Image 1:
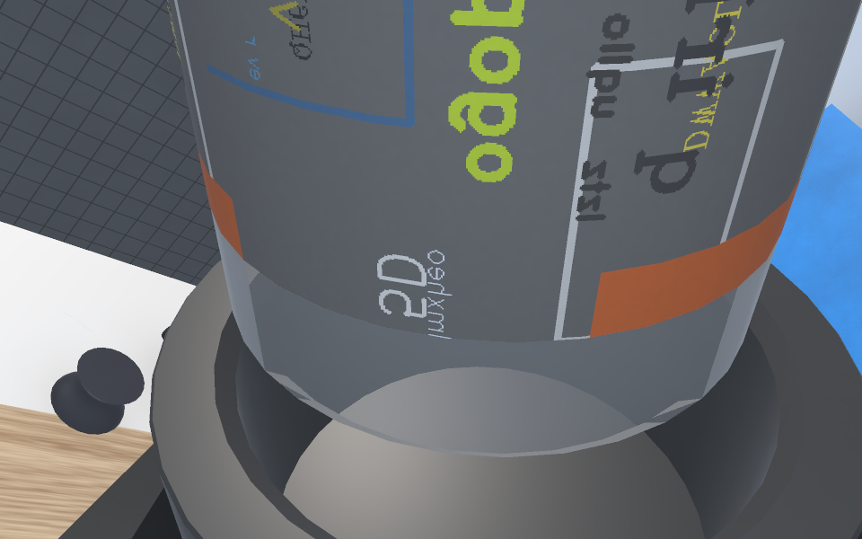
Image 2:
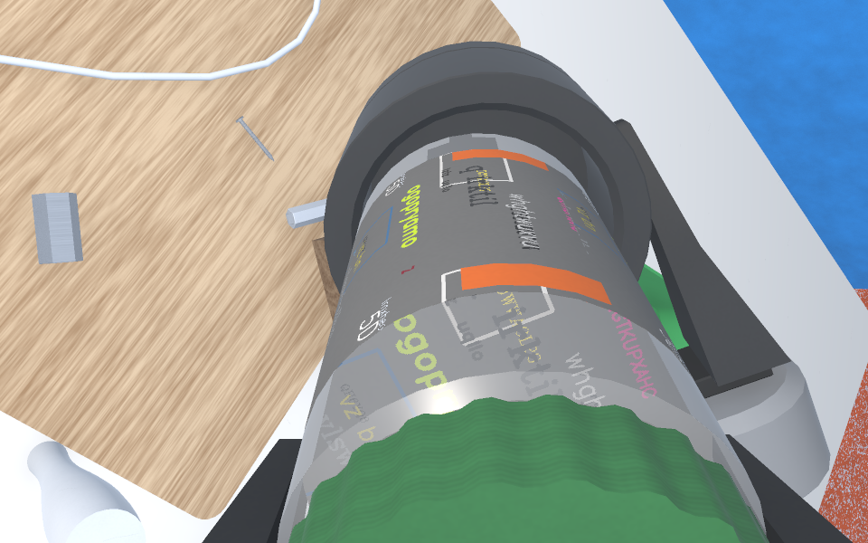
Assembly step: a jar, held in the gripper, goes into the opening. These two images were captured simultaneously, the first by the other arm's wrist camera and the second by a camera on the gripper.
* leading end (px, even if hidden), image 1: x=484, y=272
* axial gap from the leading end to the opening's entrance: 7.4 mm
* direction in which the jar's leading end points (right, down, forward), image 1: [0.00, 0.81, 0.59]
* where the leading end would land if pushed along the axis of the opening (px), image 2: x=475, y=236

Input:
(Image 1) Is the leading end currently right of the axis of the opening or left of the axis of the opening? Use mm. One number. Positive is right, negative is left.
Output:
-2.5
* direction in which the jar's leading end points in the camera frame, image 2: [0.00, -0.42, 0.91]
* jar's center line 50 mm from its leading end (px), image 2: x=491, y=365
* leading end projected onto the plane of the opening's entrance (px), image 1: x=481, y=321
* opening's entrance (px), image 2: x=487, y=239
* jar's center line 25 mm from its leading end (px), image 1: x=496, y=56
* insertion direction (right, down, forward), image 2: [0.00, -0.42, 0.91]
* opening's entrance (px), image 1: x=502, y=331
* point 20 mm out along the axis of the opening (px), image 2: x=492, y=274
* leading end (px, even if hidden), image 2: x=476, y=248

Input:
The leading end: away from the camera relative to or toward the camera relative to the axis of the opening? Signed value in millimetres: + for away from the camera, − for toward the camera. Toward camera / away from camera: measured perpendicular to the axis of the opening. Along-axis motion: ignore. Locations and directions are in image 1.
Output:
+1.5
